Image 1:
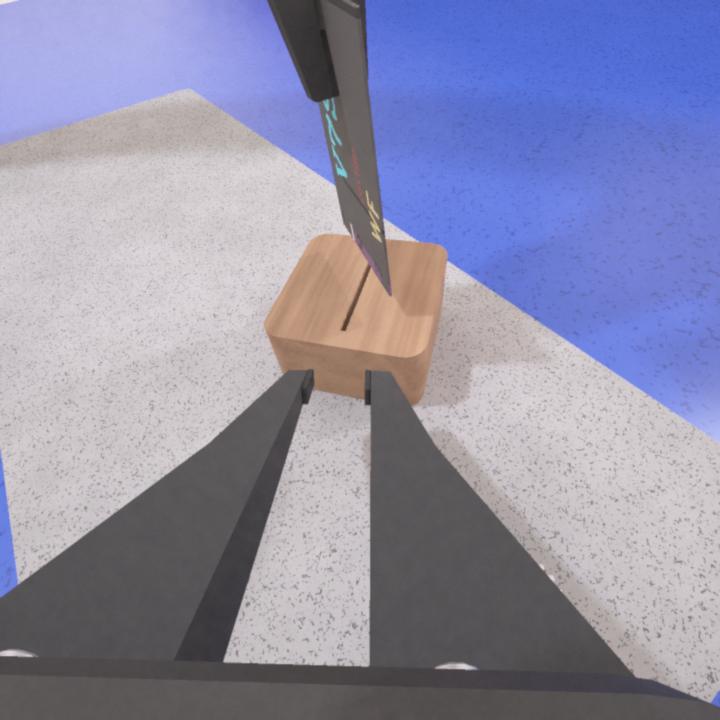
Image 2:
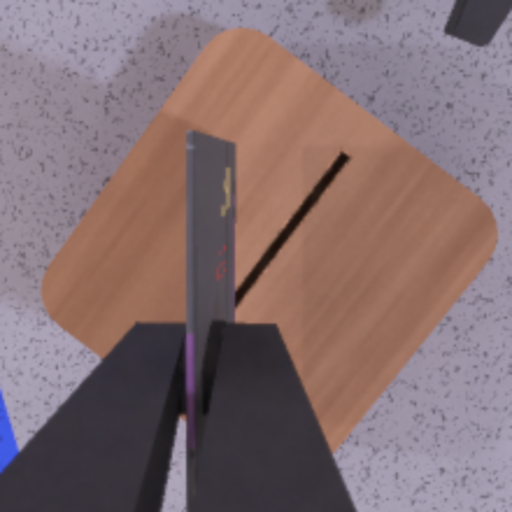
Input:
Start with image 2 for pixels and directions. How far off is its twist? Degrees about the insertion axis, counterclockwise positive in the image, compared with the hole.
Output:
+37

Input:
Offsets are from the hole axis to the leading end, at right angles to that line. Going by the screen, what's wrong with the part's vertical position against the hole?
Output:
It's low

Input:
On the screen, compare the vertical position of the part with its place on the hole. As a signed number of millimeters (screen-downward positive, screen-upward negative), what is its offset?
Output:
+2.9 mm

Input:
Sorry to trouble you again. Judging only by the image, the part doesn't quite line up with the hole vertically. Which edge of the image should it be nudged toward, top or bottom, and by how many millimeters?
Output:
Top, 2.9 mm

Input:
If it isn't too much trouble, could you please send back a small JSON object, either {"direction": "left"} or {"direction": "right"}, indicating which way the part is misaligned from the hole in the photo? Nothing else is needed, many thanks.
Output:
{"direction": "left"}

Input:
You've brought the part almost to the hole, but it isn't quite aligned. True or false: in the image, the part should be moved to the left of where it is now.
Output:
False

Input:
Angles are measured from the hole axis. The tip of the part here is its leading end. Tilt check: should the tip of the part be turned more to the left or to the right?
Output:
right
